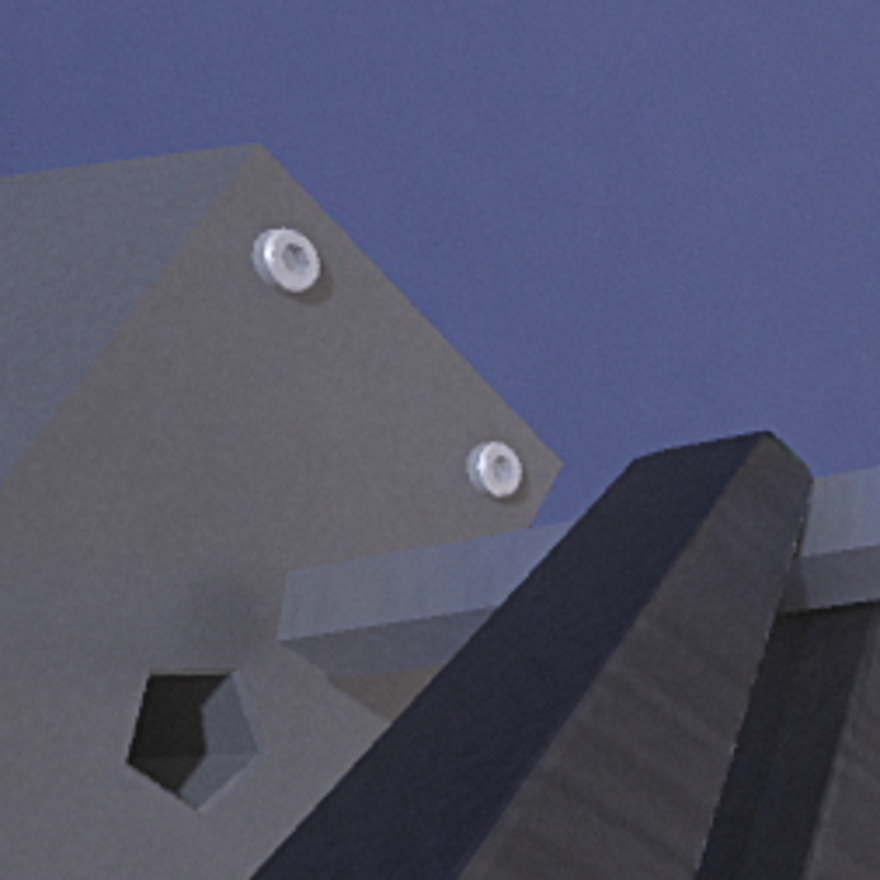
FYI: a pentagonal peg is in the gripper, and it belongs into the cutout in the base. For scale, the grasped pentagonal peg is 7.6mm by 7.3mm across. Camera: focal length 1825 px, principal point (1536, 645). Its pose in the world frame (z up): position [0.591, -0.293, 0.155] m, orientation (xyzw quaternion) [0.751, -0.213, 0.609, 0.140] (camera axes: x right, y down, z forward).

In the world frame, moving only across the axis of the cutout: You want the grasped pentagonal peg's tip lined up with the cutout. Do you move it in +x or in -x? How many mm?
-x, 9 mm
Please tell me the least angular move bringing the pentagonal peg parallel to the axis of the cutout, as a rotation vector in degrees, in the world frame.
[6, 3, 0]
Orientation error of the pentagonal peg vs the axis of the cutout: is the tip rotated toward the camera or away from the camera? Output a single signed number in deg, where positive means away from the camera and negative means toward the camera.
5
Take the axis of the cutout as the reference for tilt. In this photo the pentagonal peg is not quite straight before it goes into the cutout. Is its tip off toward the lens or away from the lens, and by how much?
Away from the lens, 5°
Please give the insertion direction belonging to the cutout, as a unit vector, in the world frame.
[0.00, 0.00, -1.00]
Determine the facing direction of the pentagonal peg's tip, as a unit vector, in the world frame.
[0.05, -0.11, -0.99]
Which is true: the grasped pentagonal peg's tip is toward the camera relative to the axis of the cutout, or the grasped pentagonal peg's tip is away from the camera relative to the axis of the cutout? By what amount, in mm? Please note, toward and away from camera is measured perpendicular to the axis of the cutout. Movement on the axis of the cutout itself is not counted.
away, 6 mm
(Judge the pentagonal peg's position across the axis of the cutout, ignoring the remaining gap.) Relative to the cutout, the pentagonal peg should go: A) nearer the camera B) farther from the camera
A
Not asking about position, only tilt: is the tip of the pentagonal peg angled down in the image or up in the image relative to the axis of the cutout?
down
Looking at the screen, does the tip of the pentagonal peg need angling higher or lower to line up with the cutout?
Higher
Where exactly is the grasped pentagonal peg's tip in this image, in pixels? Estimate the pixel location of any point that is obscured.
(329, 619)
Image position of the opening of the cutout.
(198, 734)
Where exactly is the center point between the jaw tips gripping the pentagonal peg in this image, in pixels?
(796, 514)
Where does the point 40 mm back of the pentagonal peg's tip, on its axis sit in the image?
(831, 537)
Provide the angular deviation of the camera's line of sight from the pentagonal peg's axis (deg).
39°
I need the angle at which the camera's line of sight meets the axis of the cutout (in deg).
41°
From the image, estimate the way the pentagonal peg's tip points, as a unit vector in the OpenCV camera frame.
[-0.94, 0.12, 0.31]
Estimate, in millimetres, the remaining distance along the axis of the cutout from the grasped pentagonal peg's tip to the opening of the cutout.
4 mm
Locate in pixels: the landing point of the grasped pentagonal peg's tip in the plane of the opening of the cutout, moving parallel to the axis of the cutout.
(275, 622)
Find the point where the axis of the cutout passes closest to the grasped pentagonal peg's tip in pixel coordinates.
(254, 731)
